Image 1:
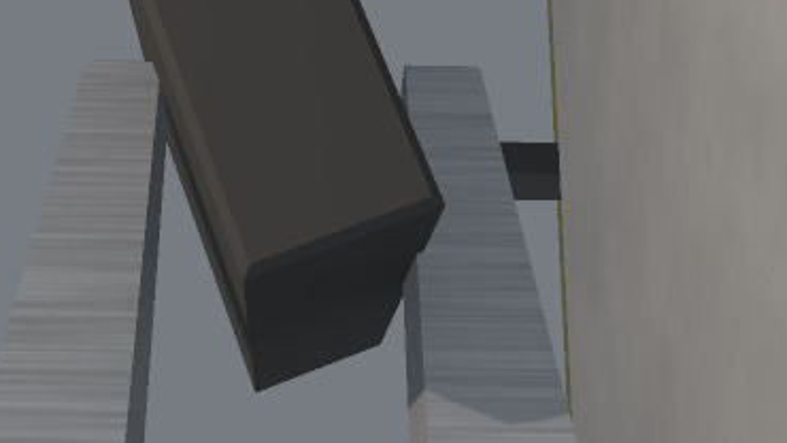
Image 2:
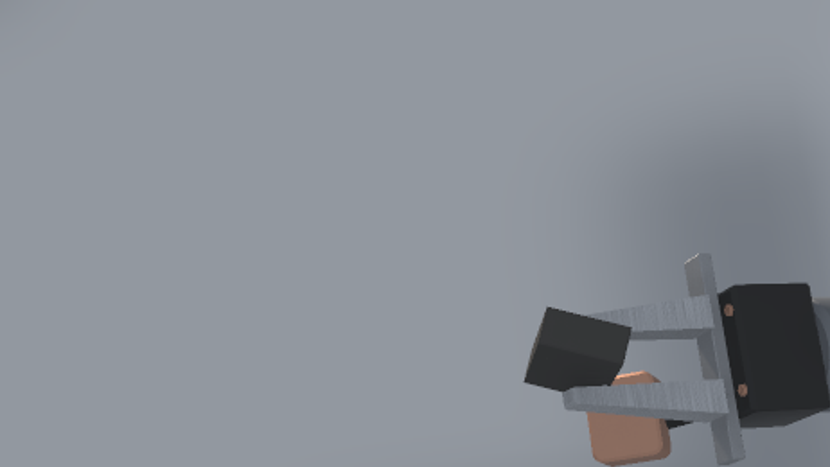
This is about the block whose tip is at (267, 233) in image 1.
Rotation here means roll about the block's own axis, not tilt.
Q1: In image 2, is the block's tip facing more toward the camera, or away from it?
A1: toward
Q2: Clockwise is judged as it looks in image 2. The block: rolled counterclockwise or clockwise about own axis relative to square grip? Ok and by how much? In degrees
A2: clockwise, 21°
